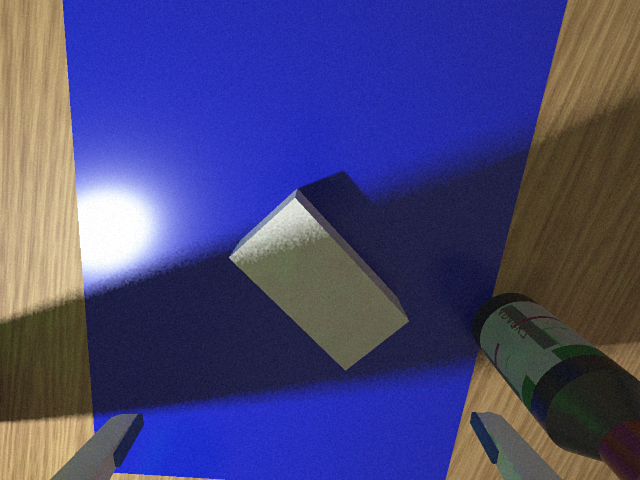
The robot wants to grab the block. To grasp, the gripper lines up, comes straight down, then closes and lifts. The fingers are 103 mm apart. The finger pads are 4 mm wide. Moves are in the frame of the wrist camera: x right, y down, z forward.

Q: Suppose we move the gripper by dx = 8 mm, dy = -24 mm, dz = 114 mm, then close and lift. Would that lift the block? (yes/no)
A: no
